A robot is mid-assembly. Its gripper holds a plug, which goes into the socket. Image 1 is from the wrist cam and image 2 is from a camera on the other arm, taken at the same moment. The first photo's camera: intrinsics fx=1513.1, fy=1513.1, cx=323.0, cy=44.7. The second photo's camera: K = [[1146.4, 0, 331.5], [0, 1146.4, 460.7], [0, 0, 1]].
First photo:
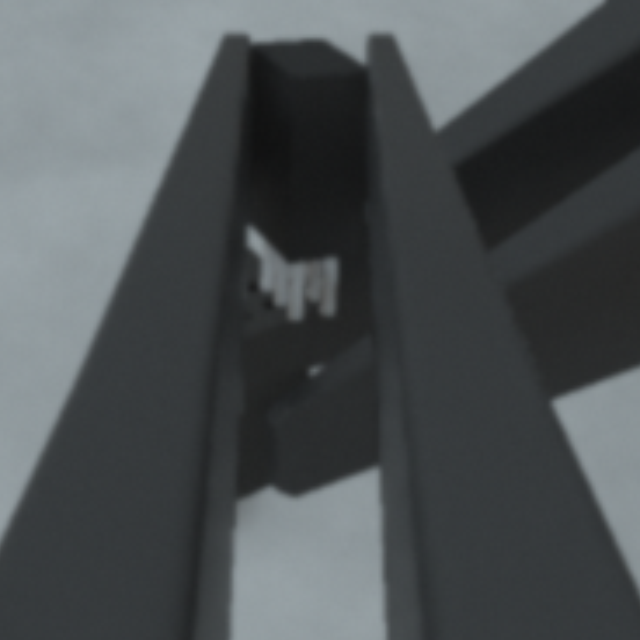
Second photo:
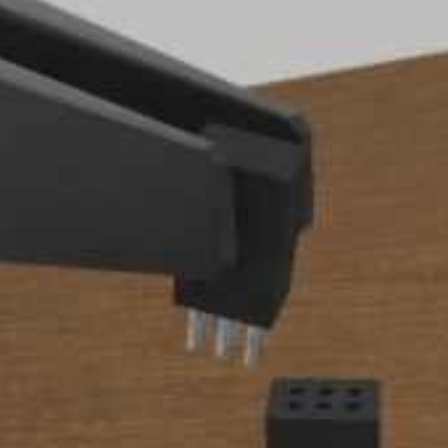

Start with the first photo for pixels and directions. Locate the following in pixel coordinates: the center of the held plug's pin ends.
[297, 300]

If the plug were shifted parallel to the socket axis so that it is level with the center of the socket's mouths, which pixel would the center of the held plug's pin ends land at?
[297, 352]

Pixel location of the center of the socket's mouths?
[240, 291]

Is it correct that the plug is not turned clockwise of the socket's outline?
No

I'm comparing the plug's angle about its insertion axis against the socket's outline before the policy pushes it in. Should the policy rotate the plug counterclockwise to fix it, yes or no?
Yes.

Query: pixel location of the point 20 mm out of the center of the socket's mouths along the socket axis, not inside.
[235, 136]

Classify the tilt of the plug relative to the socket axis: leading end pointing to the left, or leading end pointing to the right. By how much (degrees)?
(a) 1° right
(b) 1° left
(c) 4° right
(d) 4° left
d

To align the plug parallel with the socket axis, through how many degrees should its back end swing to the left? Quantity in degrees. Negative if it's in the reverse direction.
4

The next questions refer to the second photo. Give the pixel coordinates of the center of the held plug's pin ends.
[226, 345]

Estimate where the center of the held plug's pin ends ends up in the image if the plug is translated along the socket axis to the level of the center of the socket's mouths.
[229, 396]

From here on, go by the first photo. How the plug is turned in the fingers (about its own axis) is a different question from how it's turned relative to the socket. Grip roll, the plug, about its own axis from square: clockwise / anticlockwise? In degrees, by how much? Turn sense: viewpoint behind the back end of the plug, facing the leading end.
Anticlockwise, 24°

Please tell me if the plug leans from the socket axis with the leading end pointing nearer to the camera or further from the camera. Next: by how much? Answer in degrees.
Nearer, 14°

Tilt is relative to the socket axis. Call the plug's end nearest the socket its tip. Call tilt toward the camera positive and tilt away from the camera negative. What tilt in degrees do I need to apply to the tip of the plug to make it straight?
-14°

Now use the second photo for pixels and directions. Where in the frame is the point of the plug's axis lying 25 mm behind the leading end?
[248, 155]

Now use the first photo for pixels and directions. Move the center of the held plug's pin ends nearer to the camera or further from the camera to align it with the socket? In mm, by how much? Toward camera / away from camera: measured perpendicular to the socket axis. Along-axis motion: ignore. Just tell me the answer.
Further, 9.9 mm

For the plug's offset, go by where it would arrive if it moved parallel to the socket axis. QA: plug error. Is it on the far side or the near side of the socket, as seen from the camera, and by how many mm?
Near side, 9.9 mm

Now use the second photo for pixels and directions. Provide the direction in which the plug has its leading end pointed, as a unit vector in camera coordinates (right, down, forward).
[-0.16, 0.72, 0.67]

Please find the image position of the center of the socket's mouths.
[324, 398]

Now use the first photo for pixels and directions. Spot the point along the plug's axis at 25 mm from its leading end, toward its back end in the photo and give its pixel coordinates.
[311, 61]

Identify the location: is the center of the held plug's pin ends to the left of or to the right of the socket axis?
Right

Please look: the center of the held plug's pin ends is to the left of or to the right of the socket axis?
Right

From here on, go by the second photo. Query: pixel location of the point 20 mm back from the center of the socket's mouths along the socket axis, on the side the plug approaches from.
[322, 241]
